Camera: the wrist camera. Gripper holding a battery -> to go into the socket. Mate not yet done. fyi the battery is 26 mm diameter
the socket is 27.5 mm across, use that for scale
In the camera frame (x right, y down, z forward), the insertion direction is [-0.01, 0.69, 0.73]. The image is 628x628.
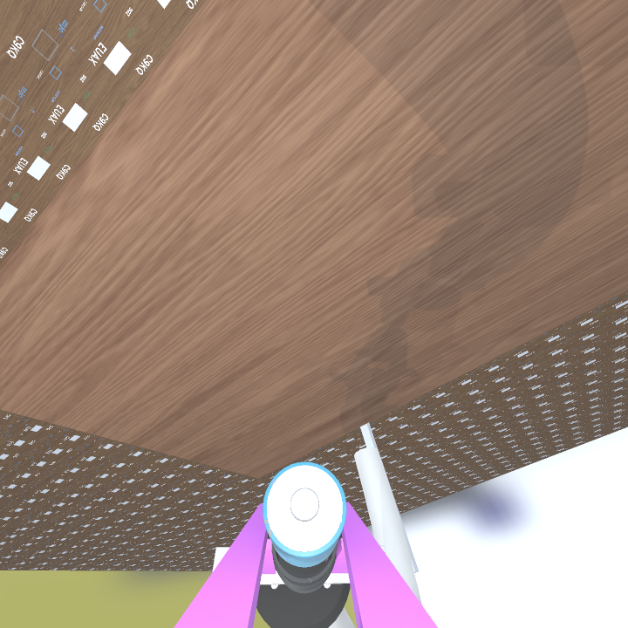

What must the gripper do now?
It's lined up and straight, so push it straight in.
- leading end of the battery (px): (304,535)
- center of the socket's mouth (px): (304,540)
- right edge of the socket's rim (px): (334,540)
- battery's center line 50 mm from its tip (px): (304,504)
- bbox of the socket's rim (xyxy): [274, 506, 334, 578]
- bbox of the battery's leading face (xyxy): [274, 501, 335, 574]
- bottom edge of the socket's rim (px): (304,578)
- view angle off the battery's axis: 9°
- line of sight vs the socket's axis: 8°
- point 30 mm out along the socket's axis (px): (304,526)
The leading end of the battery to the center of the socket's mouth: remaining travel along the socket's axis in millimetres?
Hard to tell from nearly end-on: roughly 3 to 21 mm. A side view would help.
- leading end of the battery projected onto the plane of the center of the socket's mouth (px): (304,541)
